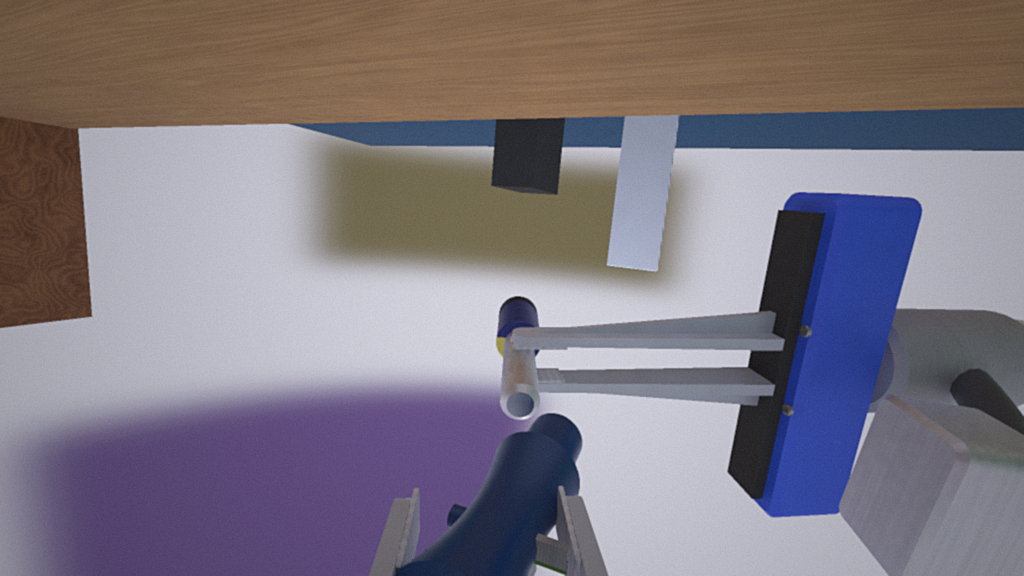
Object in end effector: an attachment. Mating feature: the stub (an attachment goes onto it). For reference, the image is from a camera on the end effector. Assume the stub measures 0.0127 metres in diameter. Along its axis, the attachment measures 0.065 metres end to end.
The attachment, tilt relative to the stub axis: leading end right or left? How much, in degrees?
right, 22°

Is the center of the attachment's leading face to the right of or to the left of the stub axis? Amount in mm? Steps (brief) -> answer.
Leading end at (556, 437), stub at (520, 404)
Gap along the axis ≈ 3.2 mm
Pushed straight on, it lands at (555, 431)
Its miss has a component of 32.2 px right
Scale that way ≈ 3.18 px/mm
Offset = 32.2 / 3.18 = 10.1 mm
Final answer: right, 10.1 mm

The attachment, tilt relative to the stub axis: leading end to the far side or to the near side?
far side

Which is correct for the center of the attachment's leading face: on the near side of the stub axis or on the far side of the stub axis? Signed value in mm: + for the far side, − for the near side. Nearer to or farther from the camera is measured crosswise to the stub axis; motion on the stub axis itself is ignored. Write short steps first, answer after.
Leading end at (556, 437), stub at (520, 404)
Gap along the axis ≈ 3.2 mm
Pushed straight on, it lands at (555, 431)
Its miss has a component of 30.2 px to the far side
Scale that way ≈ 2.85 px/mm
Offset = 30.2 / 2.85 = 10.6 mm
Final answer: 10.6

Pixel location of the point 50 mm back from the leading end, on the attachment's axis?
(484, 560)

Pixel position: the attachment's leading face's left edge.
(530, 435)

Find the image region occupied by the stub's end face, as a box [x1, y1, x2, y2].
[506, 392, 534, 417]

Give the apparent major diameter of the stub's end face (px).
28 px

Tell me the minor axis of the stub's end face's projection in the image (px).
25 px

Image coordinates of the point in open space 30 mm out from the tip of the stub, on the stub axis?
(521, 466)

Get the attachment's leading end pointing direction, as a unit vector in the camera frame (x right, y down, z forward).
[0.38, -0.18, 0.91]
